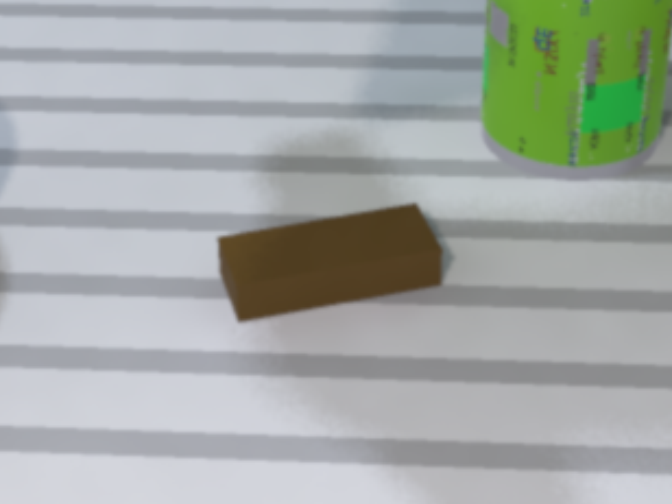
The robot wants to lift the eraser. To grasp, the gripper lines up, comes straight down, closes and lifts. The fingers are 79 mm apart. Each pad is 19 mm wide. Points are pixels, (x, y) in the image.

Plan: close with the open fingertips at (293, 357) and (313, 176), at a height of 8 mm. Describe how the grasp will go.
It's held firmly, and lifts cleanly.
